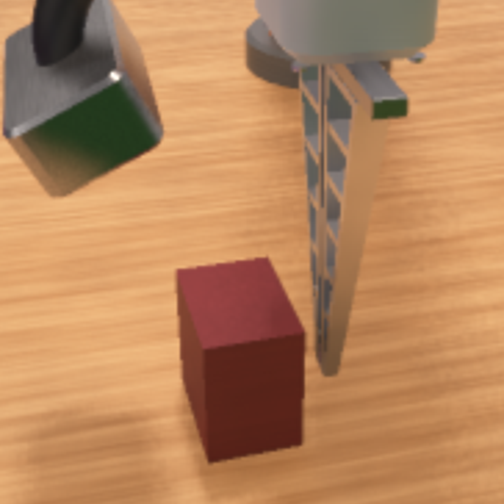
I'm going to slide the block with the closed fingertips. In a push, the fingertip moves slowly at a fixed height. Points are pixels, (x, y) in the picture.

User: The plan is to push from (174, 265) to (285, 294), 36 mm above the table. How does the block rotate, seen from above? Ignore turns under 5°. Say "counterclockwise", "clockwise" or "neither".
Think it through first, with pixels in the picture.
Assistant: In the picture, it goes mostly right.
The center of mass is at (238, 357). Projected to the push's height, it's at (238, 326).
The push's line passes above the center of mass.
Pushing right, above the center of mass, turns it clockwise.
Answer: clockwise
